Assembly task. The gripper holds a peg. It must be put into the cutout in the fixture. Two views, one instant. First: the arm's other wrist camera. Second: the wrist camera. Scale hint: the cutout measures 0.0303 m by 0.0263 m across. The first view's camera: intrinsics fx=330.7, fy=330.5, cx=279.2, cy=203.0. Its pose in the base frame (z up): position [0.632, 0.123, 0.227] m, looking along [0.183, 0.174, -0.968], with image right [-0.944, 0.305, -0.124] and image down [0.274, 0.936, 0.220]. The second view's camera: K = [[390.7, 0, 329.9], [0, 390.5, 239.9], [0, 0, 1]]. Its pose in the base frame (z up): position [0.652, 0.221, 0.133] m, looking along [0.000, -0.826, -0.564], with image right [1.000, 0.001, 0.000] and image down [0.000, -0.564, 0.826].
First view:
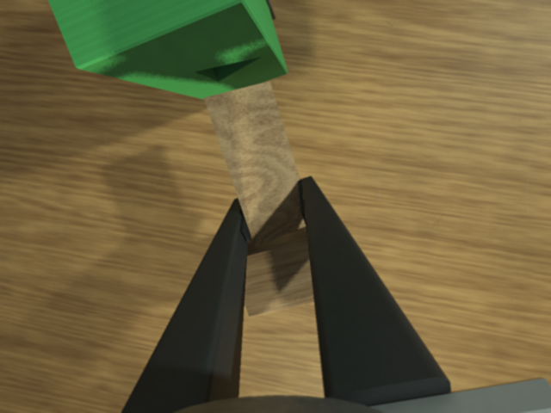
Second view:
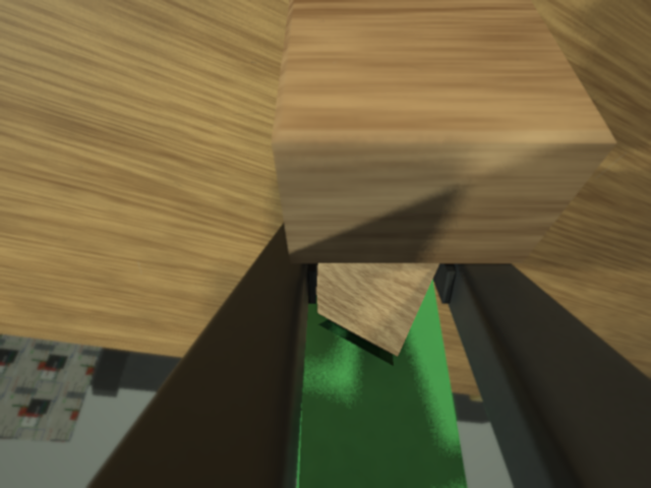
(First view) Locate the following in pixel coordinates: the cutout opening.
(225,70)
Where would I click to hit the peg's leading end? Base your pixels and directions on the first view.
(232,94)
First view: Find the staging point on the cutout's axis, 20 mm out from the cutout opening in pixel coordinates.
(240,116)
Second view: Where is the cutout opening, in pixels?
(366,324)
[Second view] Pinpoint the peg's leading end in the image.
(368,313)
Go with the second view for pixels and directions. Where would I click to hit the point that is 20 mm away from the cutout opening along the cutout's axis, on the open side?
(370,300)
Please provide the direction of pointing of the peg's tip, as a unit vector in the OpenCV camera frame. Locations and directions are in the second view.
[0.00, 0.56, 0.83]
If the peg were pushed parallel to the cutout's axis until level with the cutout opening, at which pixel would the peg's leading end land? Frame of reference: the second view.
(366,324)
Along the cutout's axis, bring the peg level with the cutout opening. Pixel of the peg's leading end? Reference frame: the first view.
(225,70)
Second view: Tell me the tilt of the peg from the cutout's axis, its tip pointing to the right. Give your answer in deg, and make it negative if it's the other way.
0
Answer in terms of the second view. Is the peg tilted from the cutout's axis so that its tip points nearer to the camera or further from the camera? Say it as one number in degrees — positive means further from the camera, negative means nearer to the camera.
0
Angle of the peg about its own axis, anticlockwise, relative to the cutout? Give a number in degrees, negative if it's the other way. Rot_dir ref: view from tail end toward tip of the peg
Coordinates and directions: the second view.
0
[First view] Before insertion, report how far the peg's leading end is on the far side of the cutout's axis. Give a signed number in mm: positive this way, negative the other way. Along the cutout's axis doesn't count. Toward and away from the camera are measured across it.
0
